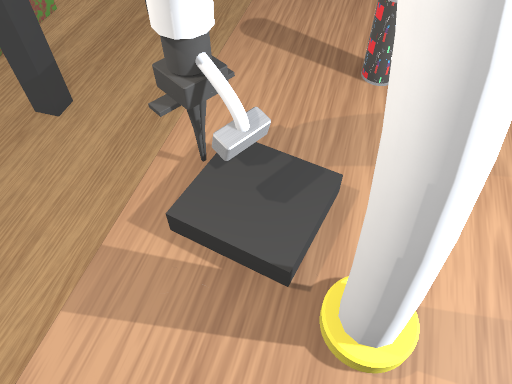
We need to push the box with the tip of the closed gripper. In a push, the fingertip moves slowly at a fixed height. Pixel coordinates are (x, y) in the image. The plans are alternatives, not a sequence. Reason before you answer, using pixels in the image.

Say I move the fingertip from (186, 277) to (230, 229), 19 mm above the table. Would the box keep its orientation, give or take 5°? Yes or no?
Center of mass: (257, 202)
Looking along the push, its line passes 1 mm left of the center of mass.
That leaves almost no lever to turn it.
Answer: Yes

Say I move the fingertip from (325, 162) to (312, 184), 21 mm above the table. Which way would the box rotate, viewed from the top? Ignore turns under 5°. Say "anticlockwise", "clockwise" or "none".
Center of mass: (257, 202)
Looking along the push, its line passes 46 mm left of the center of mass.
Pushing on the left turns it clockwise.
Answer: clockwise

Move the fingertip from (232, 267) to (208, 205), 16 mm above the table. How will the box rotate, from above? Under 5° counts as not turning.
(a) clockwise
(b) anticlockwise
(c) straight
Center of mass: (257, 202)
Looking along the push, its line passes 54 mm left of the center of mass.
Pushing on the left turns it clockwise.
Answer: a

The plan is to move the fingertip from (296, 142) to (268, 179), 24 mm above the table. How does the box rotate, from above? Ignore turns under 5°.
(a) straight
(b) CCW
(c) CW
Center of mass: (257, 202)
Looking along the push, its line passes 3 mm right of the center of mass.
That leaves almost no lever to turn it.
Answer: a

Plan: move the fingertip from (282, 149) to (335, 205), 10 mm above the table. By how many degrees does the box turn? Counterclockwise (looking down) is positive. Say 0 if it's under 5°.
Center of mass: (257, 202)
Looking along the push, its line passes 76 mm left of the center of mass.
Pushing on the left turns it clockwise.
Answer: -17
